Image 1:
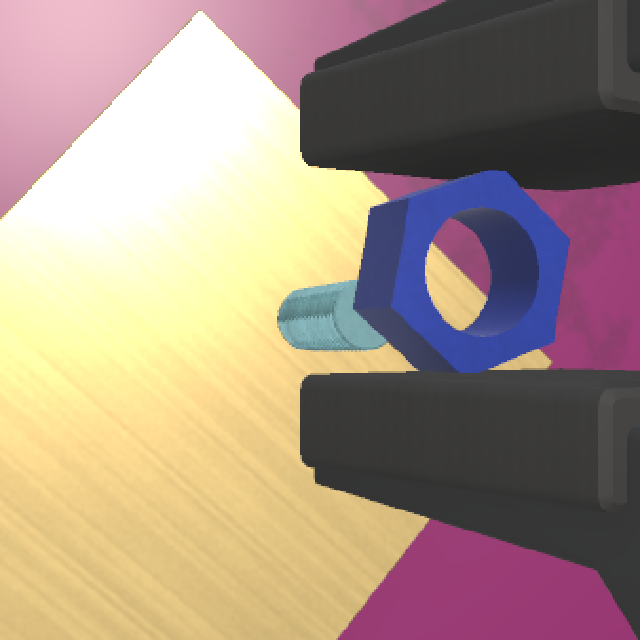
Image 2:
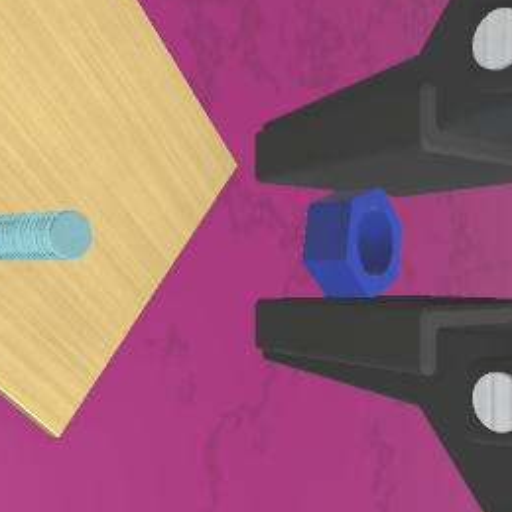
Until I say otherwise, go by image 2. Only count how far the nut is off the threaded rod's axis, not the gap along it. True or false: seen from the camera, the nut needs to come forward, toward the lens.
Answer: True
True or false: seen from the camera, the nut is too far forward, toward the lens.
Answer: False
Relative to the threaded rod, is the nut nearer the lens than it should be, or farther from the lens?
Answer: Farther
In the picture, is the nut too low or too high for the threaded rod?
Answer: It's too low in the picture.
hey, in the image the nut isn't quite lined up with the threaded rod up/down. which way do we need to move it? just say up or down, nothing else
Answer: up
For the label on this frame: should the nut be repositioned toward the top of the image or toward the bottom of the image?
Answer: Top
